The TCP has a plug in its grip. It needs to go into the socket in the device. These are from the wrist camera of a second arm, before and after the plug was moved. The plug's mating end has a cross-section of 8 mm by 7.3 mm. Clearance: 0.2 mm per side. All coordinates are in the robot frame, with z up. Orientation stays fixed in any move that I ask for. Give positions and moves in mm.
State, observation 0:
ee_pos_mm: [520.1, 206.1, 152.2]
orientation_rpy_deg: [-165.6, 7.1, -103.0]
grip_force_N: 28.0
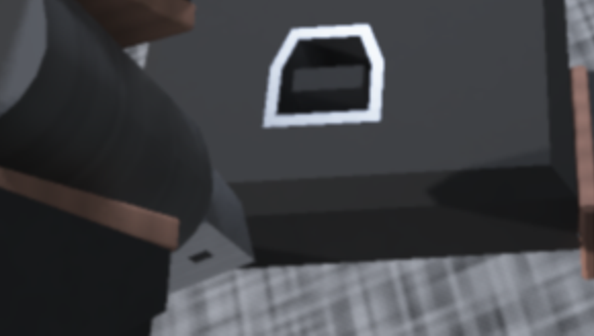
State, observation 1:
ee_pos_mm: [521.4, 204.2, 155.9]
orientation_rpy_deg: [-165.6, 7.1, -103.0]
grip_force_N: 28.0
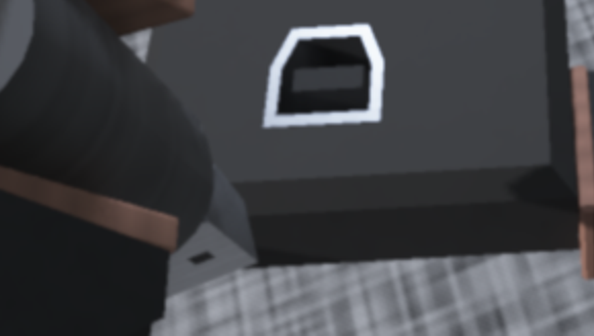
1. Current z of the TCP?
155.9
